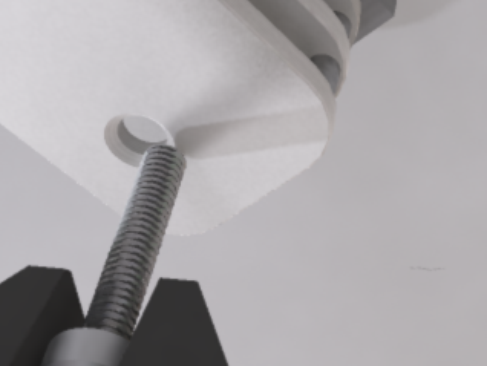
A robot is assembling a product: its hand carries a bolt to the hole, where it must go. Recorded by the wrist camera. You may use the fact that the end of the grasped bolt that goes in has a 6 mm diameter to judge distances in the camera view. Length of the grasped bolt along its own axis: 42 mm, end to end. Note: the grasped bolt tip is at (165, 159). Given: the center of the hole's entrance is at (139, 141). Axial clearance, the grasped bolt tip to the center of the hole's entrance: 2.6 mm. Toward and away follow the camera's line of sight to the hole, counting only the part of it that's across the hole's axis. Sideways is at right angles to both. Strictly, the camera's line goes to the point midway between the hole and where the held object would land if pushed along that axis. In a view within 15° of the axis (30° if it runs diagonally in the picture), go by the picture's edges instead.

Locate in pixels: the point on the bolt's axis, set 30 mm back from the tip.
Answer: (112, 316)
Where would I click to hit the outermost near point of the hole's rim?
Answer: (146, 124)
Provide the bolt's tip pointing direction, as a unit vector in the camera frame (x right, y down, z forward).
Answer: [0.01, -0.70, 0.71]
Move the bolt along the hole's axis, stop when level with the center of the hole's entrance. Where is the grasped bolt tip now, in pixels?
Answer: (170, 147)
